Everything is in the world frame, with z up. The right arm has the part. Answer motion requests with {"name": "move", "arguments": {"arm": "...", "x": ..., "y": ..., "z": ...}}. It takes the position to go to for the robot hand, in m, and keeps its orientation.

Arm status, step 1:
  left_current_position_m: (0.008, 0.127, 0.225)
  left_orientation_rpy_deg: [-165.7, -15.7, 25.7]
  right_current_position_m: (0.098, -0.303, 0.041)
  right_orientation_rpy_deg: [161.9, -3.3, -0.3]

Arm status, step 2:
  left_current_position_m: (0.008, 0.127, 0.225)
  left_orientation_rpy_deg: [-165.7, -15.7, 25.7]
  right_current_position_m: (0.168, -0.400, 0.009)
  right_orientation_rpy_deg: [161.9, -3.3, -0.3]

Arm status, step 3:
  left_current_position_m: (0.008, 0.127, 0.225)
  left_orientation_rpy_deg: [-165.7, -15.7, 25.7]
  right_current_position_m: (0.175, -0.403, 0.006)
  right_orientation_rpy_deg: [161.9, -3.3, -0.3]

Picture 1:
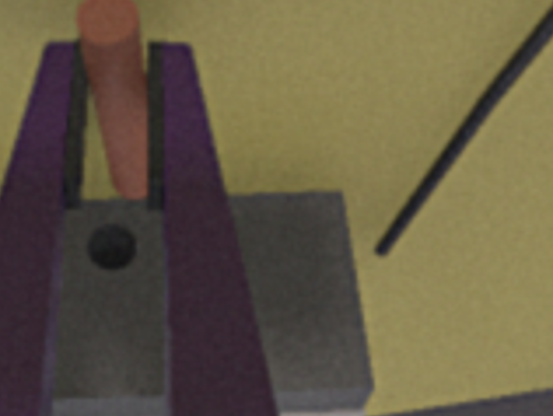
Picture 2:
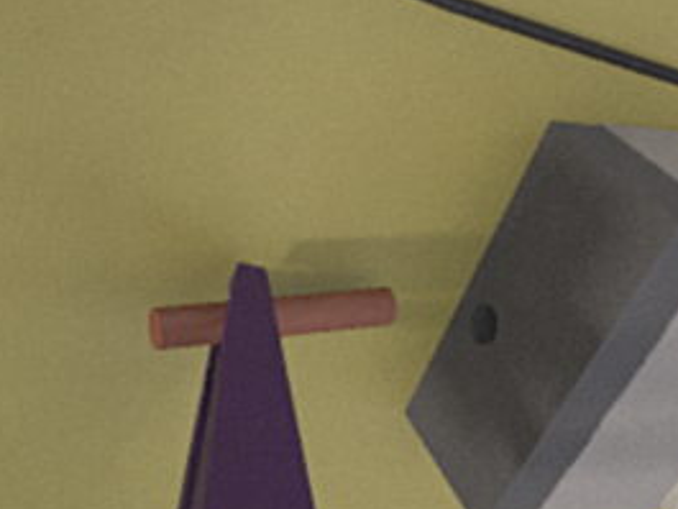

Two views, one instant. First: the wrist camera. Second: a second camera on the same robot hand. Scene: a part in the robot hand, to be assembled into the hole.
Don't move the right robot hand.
{"name": "move", "arguments": {"arm": "right", "x": 0.175, "y": -0.403, "z": 0.006}}
